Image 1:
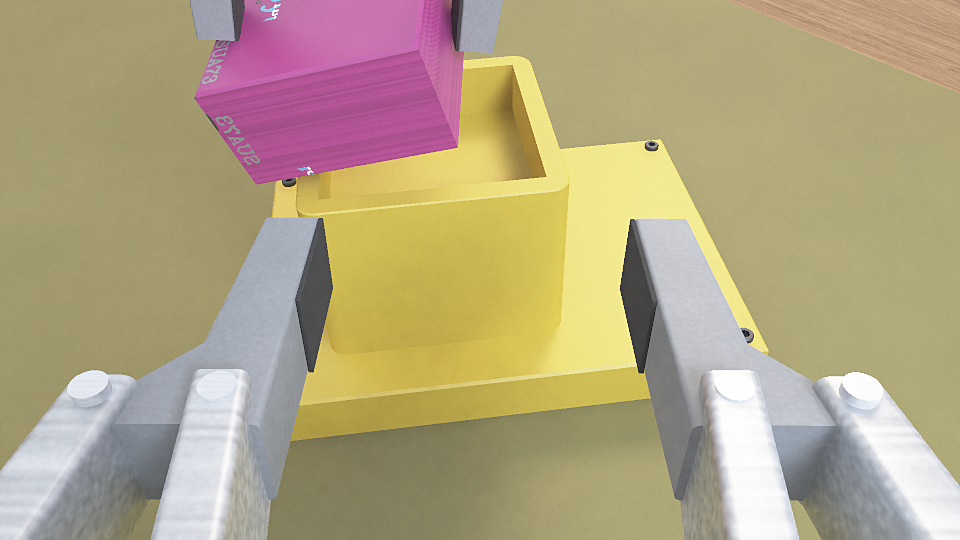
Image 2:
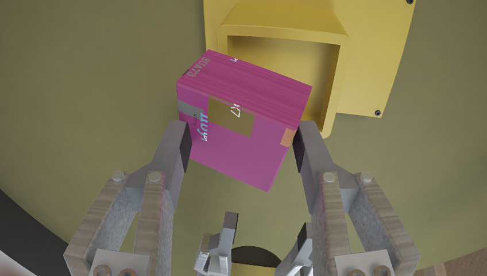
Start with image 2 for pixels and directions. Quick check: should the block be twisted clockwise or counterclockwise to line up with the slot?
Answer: counterclockwise
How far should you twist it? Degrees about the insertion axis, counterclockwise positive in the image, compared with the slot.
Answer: +10
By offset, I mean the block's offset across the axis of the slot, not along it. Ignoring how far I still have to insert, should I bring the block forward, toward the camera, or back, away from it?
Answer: I should bring it forward.
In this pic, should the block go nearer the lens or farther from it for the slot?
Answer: Nearer
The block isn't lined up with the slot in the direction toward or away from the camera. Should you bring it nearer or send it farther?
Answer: Nearer
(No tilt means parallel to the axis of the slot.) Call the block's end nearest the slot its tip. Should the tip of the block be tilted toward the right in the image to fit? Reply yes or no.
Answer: no
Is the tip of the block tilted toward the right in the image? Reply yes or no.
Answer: yes
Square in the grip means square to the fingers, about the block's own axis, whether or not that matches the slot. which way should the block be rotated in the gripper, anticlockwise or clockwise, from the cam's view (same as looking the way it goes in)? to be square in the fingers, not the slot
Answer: anticlockwise
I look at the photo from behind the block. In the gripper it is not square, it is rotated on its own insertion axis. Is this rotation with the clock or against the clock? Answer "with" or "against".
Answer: with
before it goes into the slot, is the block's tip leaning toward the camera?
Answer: yes
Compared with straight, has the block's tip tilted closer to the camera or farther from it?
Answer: Closer to the camera.
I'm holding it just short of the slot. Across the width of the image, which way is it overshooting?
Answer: To the left.
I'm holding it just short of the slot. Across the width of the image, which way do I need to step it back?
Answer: To the right.
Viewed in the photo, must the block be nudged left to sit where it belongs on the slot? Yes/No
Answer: No
